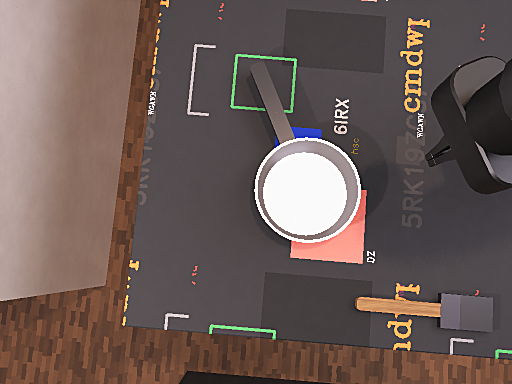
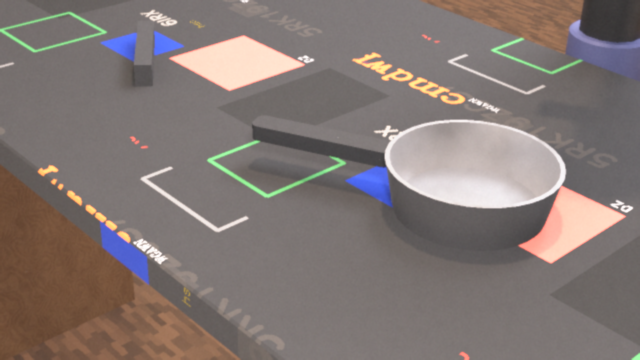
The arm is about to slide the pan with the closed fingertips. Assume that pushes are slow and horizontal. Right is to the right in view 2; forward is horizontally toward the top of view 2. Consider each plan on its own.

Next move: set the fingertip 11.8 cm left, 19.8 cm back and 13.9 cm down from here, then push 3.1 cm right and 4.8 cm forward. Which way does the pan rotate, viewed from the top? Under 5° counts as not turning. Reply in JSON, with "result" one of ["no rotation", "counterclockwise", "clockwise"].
{"result": "counterclockwise"}

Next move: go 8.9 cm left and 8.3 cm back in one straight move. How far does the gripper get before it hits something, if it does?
All the way

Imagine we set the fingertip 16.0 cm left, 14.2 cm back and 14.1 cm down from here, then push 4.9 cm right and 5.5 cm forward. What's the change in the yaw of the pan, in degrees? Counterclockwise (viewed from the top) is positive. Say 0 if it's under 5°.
-31

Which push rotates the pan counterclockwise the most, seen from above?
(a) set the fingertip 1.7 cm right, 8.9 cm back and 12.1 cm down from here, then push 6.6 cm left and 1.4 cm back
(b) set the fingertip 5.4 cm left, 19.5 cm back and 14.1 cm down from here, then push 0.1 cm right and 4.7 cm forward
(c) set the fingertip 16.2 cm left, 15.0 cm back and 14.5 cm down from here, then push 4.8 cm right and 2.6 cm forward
(b)

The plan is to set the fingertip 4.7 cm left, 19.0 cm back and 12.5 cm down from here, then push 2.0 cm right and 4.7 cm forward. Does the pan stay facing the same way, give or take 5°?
No.
